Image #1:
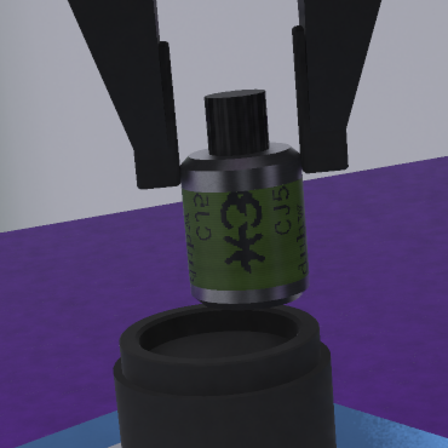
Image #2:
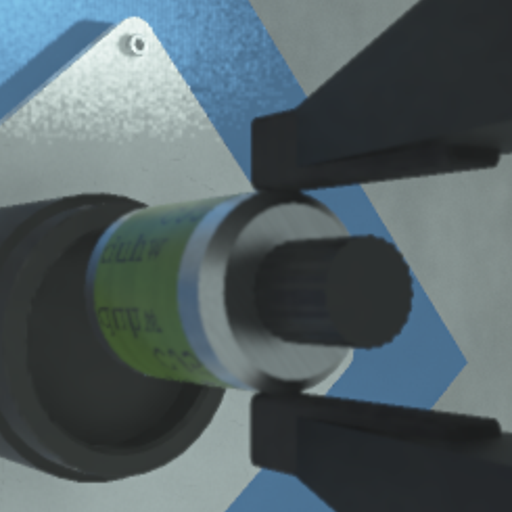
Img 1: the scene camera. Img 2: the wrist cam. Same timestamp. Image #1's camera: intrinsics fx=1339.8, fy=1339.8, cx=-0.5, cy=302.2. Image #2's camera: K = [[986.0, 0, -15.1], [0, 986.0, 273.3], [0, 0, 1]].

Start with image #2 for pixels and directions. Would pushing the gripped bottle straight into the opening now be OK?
No. Swing the gripped bottle's back end 2 deg away from the camera, pivoting on its leading end. Move the gripped bottle 7.6 mm down in the image. Then slide it straight in.
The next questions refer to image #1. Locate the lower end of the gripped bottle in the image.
(250, 297)
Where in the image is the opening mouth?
(217, 330)
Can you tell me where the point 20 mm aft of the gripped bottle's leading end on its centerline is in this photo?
(243, 206)
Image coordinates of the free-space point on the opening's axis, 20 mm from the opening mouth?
(210, 241)
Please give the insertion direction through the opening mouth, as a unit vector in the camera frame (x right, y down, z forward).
[0.13, 0.95, 0.27]
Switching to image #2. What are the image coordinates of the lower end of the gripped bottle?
(152, 291)
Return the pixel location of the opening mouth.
(126, 339)
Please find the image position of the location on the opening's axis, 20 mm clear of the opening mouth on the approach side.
(207, 346)
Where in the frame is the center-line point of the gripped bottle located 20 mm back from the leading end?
(235, 291)
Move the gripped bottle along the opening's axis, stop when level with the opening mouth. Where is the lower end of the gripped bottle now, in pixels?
(126, 291)
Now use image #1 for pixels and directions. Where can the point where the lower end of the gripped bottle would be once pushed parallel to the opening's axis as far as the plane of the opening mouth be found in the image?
(253, 327)
